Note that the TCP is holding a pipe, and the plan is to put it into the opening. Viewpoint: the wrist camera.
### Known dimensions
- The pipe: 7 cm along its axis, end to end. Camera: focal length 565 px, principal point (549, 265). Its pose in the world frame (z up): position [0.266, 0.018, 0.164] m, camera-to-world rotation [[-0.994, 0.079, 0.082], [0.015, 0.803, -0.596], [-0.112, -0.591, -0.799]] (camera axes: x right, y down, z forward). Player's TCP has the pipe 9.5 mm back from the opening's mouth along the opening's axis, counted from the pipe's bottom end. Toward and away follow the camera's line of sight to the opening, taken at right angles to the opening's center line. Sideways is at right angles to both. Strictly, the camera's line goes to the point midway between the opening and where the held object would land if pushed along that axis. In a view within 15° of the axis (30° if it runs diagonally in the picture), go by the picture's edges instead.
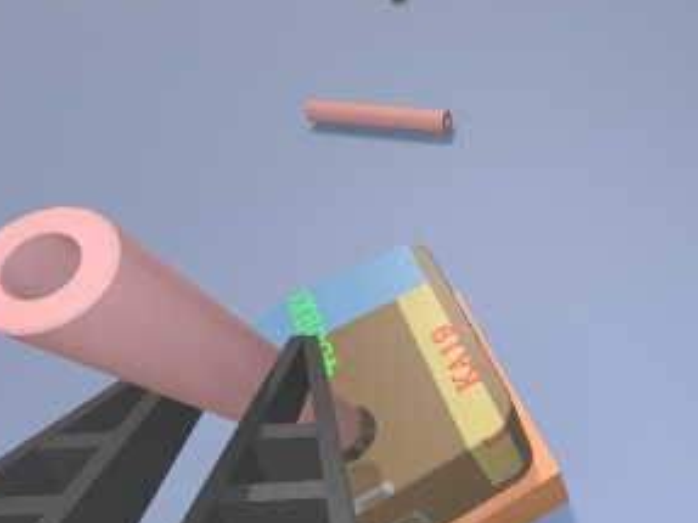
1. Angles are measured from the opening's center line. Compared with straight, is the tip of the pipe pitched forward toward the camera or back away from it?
The tip is pitched back away from the camera.

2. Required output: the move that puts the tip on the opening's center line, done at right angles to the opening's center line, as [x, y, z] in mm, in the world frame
[1.8, -2.0, 0.0]

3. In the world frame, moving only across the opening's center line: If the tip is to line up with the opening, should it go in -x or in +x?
+x

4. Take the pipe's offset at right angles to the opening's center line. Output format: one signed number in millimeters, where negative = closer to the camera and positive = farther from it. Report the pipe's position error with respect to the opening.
-2.6

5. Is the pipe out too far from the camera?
No

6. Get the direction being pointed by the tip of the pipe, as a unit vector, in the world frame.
[0.16, -0.20, -0.97]

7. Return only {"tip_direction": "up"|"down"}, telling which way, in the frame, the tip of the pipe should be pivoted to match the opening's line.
{"tip_direction": "down"}

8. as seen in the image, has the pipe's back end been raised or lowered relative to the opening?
it's been lowered.
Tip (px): (333, 426)
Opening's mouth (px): (347, 434)
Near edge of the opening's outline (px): (366, 451)
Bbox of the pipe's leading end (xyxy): [304, 398, 361, 455]
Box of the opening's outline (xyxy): [317, 406, 376, 464]
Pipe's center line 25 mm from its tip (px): (281, 397)
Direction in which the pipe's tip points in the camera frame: [-0.05, 0.42, 0.91]
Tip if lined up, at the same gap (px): (326, 416)
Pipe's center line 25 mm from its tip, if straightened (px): (263, 365)
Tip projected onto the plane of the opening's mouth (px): (353, 443)
